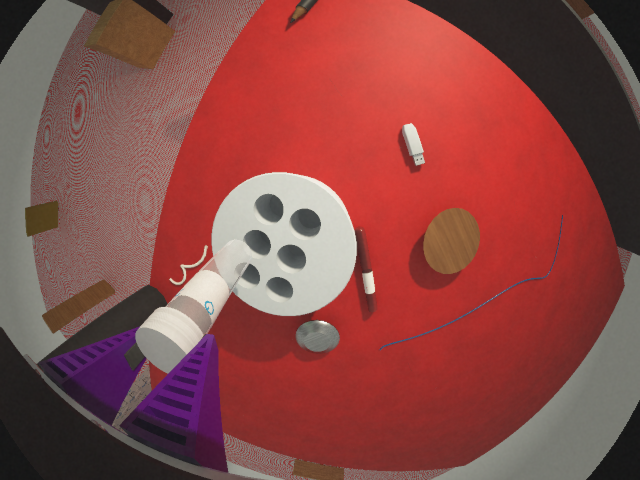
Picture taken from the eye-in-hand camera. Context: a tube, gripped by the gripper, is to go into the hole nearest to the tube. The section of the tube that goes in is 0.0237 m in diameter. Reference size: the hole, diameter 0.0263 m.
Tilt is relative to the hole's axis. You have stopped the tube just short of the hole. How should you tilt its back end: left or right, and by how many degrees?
Left, 5°
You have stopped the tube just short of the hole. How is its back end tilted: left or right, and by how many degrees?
Right, 5°
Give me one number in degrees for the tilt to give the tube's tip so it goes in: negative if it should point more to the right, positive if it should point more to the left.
-5°
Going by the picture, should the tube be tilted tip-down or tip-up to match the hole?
tip-down
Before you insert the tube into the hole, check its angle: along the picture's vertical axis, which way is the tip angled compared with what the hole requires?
Up
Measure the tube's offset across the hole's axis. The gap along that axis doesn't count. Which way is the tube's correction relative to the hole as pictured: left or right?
Right
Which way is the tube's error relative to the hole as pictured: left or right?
Left
